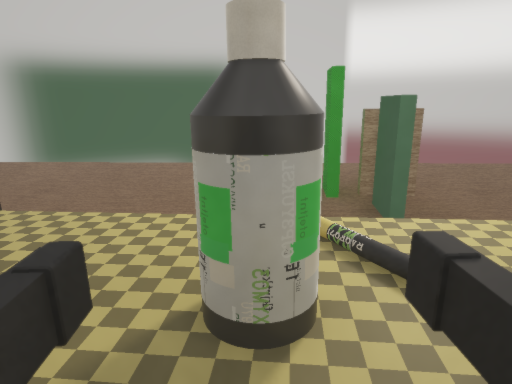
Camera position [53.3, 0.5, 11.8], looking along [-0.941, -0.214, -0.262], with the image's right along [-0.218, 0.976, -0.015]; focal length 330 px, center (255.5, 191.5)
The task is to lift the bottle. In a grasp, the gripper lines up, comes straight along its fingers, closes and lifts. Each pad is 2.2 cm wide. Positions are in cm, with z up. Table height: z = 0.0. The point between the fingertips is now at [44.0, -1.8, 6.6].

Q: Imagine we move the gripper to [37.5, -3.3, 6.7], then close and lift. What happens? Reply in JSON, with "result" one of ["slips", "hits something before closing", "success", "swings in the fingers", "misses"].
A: {"result": "success"}
